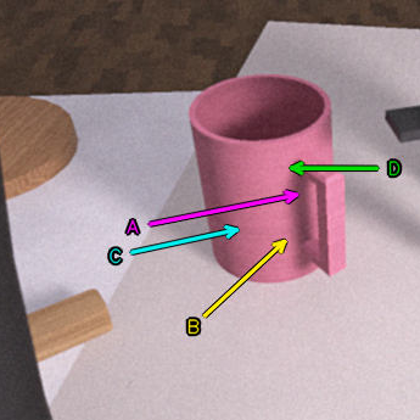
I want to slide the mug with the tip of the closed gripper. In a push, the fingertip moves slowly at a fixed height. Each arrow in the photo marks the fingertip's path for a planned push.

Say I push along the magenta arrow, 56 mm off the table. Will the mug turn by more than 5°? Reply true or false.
true
